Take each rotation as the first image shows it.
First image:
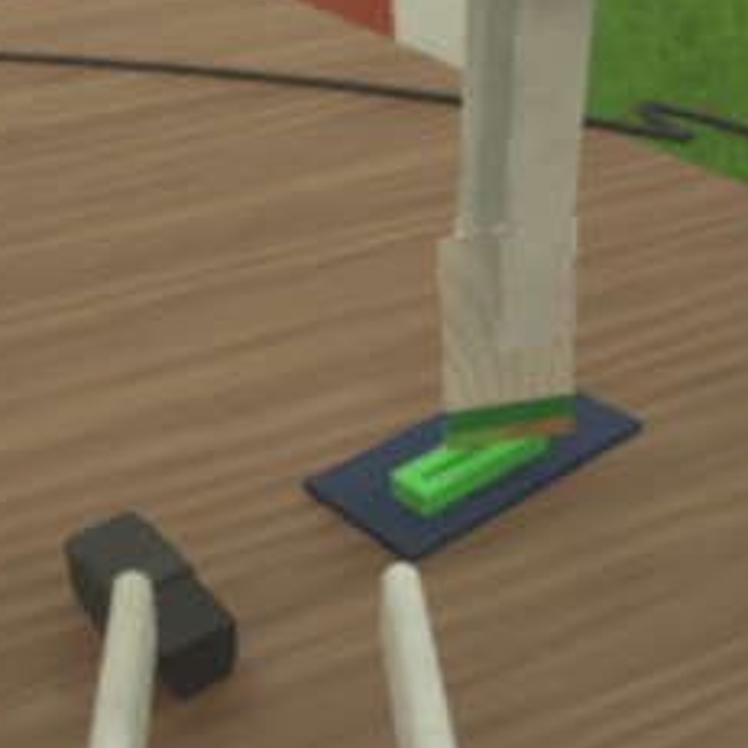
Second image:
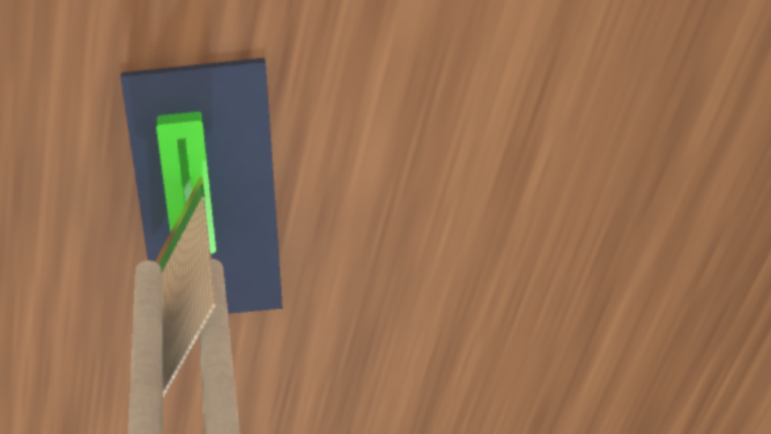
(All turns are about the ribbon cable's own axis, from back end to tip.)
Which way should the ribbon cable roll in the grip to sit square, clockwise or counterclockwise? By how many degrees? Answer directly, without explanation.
26.1° counterclockwise

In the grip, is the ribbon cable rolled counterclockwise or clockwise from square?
clockwise
